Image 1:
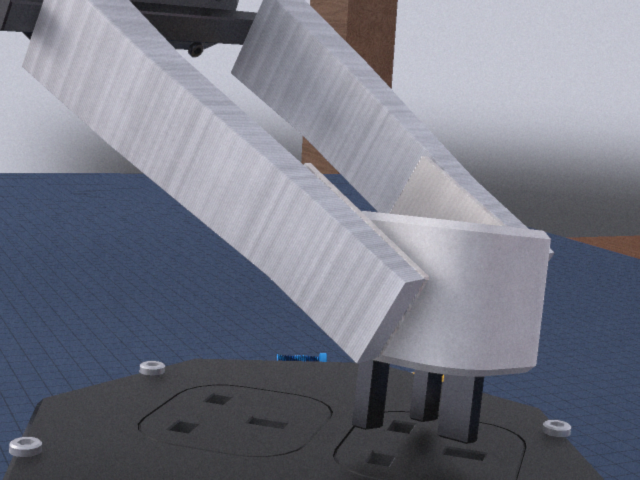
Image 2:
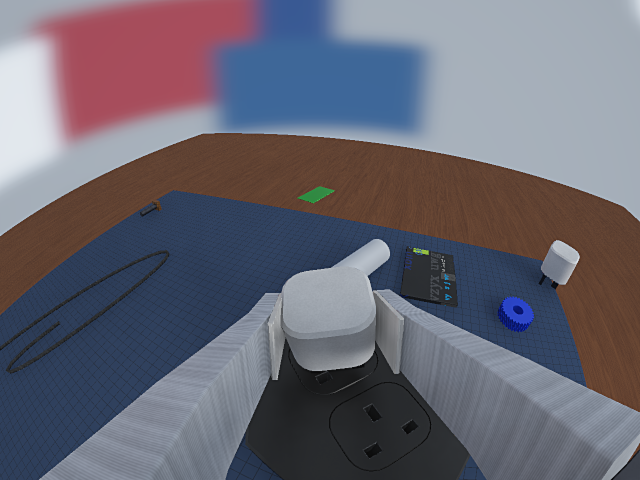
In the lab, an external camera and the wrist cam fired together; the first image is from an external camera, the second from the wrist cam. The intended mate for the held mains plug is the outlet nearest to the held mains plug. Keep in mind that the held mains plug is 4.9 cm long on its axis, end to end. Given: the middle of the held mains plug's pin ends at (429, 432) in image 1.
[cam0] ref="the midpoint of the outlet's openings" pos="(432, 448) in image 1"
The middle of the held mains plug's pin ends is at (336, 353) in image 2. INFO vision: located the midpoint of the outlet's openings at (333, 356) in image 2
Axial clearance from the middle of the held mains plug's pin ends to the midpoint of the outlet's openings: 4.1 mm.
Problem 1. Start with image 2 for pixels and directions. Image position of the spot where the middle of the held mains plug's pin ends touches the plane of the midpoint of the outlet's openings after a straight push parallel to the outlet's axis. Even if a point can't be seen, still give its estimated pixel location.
(335, 356)
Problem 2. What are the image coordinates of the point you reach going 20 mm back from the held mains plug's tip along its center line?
(332, 333)
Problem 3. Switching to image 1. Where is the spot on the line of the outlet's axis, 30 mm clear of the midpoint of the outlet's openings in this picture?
(442, 321)
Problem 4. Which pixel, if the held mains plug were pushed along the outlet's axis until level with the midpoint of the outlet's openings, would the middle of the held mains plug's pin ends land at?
(428, 449)
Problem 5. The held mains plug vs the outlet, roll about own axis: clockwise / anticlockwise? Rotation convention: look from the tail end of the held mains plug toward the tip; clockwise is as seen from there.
Clockwise
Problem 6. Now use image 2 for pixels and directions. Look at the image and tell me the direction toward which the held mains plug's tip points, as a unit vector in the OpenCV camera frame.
[0.14, 0.80, 0.58]
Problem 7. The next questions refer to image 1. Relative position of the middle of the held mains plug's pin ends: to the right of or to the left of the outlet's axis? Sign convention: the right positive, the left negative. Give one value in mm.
-0.9
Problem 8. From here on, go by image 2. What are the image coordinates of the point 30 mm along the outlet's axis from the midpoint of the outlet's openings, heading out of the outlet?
(335, 324)
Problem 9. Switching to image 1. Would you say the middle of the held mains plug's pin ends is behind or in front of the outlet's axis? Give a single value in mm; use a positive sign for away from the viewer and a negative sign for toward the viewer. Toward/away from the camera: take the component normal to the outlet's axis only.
-1.1
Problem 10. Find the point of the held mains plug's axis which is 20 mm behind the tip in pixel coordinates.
(439, 345)
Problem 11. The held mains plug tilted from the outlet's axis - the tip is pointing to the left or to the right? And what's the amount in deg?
Left, 2°
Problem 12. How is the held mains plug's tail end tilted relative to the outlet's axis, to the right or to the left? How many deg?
Right, 2°
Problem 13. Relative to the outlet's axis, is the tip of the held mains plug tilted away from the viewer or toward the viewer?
Toward
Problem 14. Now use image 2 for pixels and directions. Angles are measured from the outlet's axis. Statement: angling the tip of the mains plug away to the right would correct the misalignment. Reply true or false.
false
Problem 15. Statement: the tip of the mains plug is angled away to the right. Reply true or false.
true
